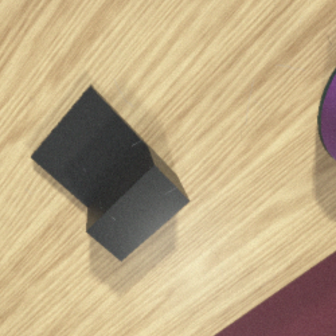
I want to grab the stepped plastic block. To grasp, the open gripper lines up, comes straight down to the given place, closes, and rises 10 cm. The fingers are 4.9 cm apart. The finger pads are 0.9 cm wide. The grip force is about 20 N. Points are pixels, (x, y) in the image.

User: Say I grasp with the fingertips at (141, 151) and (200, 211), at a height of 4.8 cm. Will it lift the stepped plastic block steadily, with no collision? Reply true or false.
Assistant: false
